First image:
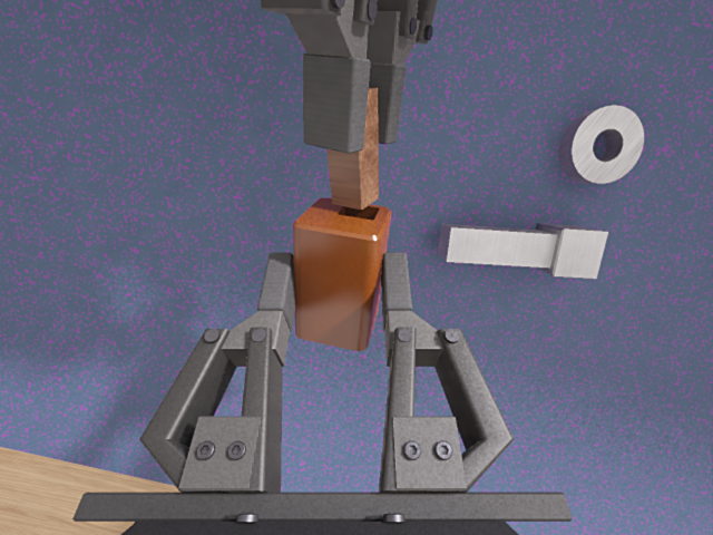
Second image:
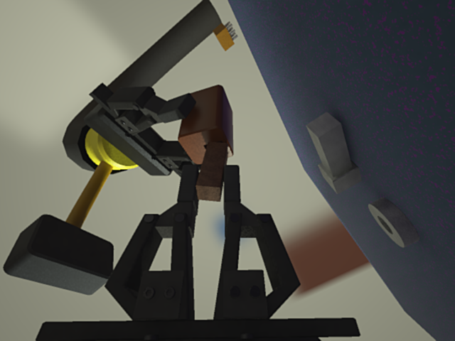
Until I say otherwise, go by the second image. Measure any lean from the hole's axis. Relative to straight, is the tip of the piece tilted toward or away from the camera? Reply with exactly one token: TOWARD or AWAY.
AWAY

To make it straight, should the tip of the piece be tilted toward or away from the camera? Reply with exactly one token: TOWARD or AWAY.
TOWARD

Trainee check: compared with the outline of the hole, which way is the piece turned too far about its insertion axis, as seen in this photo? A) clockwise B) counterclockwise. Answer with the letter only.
A

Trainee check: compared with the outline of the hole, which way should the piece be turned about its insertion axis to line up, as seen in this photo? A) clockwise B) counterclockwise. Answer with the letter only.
B

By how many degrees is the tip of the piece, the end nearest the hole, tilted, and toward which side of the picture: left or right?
7° to the right

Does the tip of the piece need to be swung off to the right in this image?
No.

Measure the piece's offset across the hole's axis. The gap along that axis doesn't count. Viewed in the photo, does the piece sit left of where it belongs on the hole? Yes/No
No

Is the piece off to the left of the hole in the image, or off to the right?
It's off to the right.

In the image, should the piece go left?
Yes

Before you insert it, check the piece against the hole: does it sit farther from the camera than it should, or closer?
Closer

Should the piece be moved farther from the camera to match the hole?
Yes
